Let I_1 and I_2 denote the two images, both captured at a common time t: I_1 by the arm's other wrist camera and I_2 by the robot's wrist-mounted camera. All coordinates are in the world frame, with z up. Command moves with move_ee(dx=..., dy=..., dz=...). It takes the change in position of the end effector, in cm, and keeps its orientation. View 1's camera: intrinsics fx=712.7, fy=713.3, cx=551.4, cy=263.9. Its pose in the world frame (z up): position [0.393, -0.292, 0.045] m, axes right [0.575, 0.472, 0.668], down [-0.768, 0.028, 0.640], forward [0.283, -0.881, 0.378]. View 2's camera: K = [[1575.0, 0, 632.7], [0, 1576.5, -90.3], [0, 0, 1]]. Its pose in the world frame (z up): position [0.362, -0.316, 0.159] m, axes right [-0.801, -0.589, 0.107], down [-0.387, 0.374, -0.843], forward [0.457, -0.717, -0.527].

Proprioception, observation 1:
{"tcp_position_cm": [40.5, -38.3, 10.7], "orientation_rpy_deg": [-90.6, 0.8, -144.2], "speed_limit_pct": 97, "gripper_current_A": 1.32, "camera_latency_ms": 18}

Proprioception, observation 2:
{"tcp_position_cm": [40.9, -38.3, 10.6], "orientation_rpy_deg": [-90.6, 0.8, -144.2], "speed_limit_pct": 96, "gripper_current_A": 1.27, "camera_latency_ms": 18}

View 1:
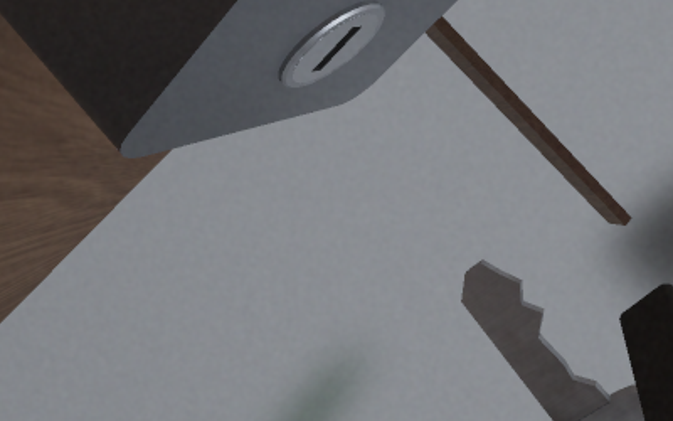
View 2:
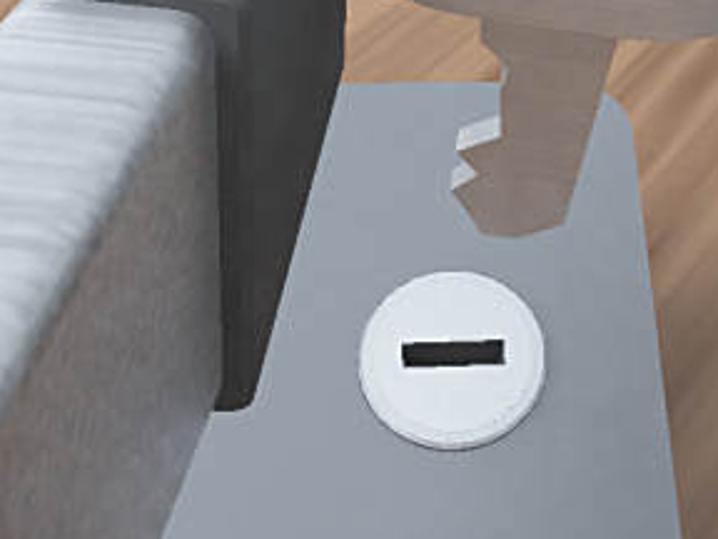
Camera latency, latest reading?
18 ms
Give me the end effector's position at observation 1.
[40.5, -38.3, 10.7]
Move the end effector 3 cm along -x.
move_ee(dx=-3.0, dy=0.0, dz=0.0)
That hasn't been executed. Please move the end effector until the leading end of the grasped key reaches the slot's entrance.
move_ee(dx=1.3, dy=-1.1, dz=-3.3)
